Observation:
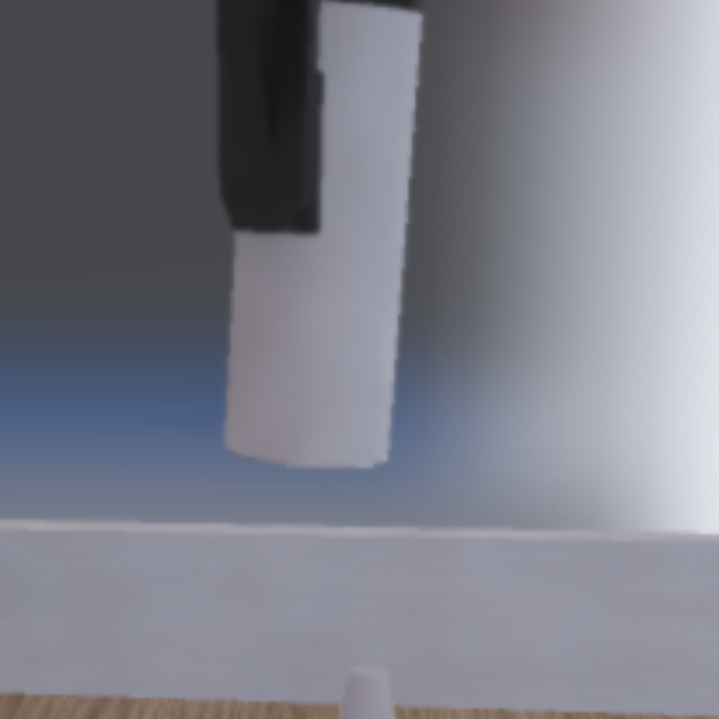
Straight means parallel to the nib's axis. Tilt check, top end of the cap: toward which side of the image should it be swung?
Left
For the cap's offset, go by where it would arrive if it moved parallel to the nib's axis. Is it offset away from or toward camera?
Away
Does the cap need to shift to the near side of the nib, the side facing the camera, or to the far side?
near
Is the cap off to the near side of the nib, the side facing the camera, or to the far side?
far
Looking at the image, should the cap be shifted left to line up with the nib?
No
